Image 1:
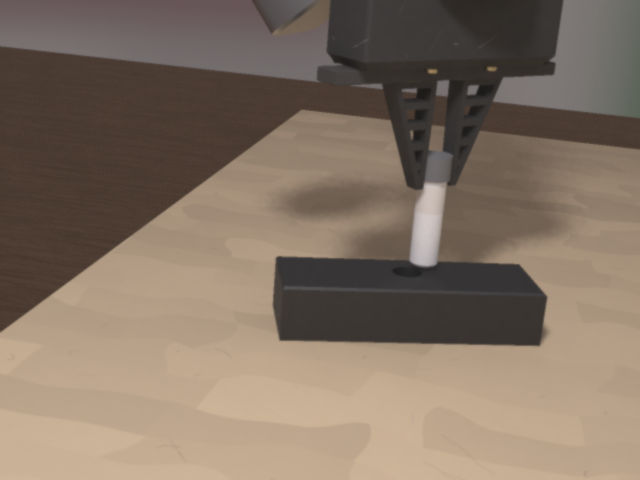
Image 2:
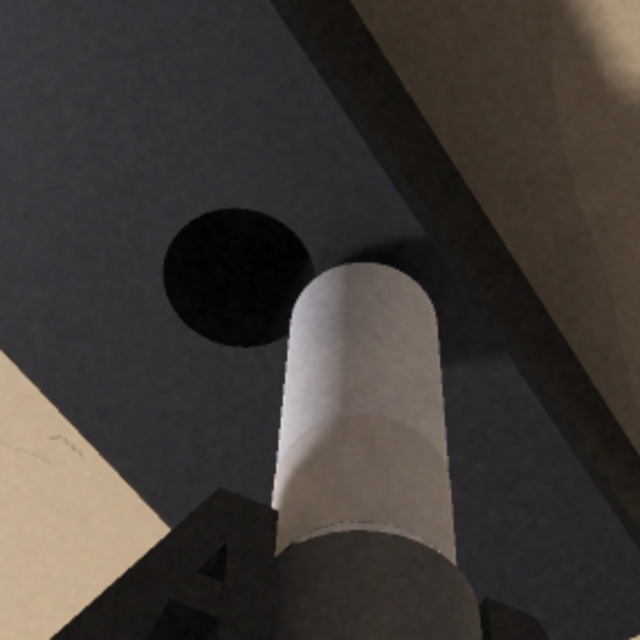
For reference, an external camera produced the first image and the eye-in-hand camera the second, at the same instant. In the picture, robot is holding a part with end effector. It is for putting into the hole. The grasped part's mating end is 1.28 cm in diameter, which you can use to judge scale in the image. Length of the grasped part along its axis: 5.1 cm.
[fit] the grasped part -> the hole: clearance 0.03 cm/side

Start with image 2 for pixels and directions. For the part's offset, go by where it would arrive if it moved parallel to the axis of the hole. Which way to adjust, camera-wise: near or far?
Near.
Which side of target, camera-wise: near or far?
Far.
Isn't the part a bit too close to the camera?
No
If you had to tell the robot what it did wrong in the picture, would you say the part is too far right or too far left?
I'd say it's too far right.
